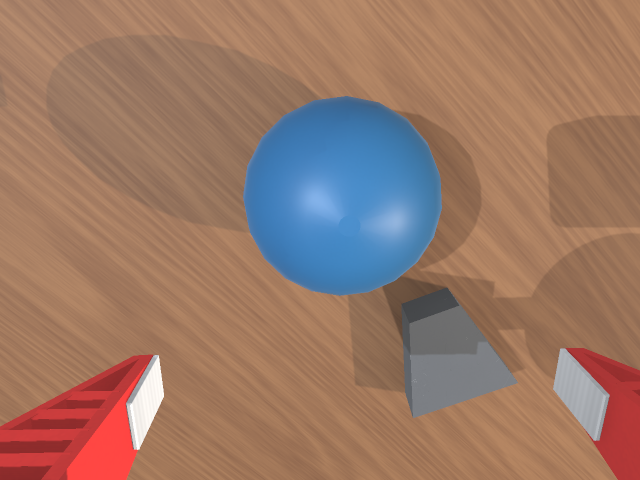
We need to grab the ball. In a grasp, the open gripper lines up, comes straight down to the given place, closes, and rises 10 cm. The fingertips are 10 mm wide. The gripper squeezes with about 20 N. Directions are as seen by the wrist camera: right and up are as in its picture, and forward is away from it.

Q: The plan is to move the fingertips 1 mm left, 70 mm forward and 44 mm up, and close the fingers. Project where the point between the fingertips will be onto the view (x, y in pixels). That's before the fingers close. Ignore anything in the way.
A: (340, 196)

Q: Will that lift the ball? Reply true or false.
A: true
